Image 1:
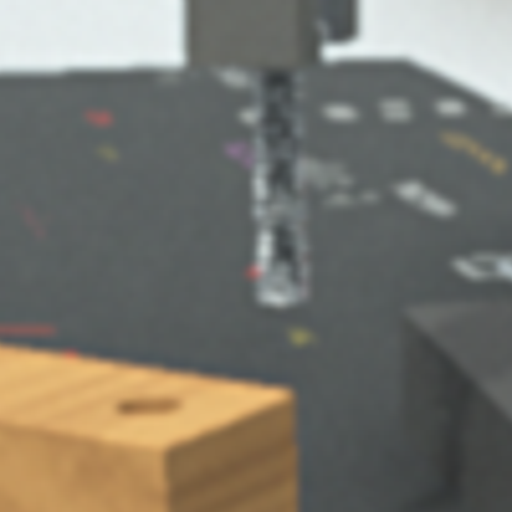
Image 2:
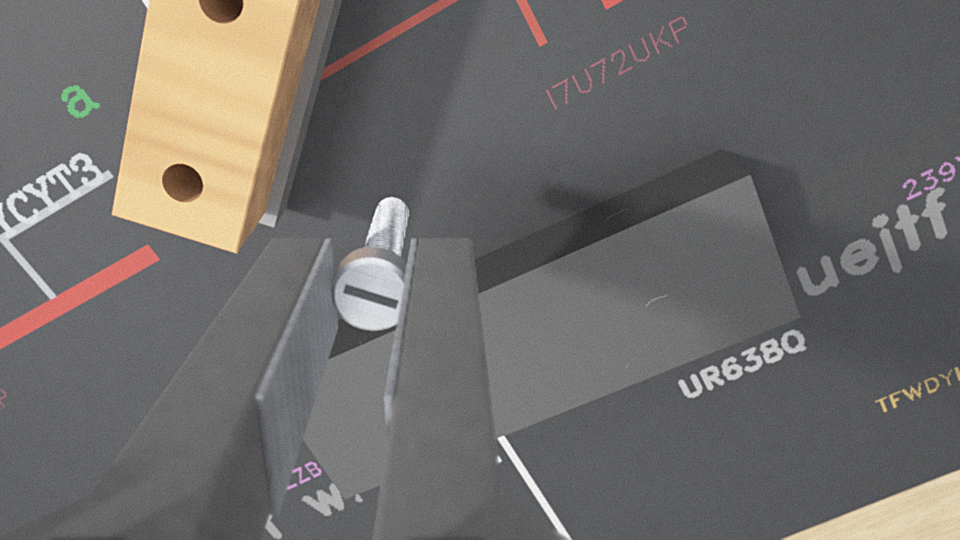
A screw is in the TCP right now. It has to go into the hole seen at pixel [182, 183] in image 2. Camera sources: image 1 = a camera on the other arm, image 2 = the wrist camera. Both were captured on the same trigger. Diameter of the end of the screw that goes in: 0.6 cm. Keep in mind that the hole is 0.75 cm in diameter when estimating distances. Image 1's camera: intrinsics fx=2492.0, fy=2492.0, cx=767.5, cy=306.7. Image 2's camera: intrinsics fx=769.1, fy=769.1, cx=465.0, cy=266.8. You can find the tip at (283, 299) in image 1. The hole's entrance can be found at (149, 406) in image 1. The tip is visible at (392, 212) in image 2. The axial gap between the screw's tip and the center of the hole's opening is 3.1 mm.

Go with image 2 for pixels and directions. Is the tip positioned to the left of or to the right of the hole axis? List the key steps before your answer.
Tip at (392, 212), hole at (182, 183)
Gap along the axis ≈ 3.1 mm
Pushed straight in, it lands at (394, 206)
Its miss has a component of 209.1 px to the right
Scale that way ≈ 5.42 px/mm
Offset = 209.1 / 5.42 = 38.6 mm
So: Right
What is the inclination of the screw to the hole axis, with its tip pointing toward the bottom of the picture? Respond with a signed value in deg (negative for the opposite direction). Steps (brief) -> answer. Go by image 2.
Tip at (392, 212)
30 mm back along its center line: (374, 281)
If it were straight, that would be at (374, 281)
The difference has a component of 0.0 px toward the top of the picture
At about 6.2 px/mm, that's 0.0 / 6.2 = 0.0 mm
Its rear end leans asin(0.0 / 30) = 0° that way
So: 0
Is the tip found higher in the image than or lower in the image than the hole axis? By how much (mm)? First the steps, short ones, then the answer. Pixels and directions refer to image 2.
Tip at (392, 212), hole at (182, 183)
Gap along the axis ≈ 3.1 mm
Pushed straight in, it lands at (394, 206)
Its miss has a component of 23.2 px toward the bottom of the picture
Scale that way ≈ 5.19 px/mm
Offset = 23.2 / 5.19 = 4.5 mm
So: 4.5 mm lower
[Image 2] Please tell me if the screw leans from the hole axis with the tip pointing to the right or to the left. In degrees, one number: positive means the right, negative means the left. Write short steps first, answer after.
Tip at (392, 212)
30 mm back along its center line: (374, 281)
If it were straight, that would be at (374, 281)
The difference has a component of 0.0 px to the left
At about 6.83 px/mm, that's 0.0 / 6.83 = 0.0 mm
Its rear end leans asin(0.0 / 30) = 0° that way
So: 0
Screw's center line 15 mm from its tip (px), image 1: (280, 181)
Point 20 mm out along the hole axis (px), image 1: (142, 228)
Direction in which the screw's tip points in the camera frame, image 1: [-0.02, 0.97, 0.24]
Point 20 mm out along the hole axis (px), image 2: (140, 221)
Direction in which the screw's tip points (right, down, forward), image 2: [0.00, -0.41, 0.91]
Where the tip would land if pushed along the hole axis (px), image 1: (283, 323)
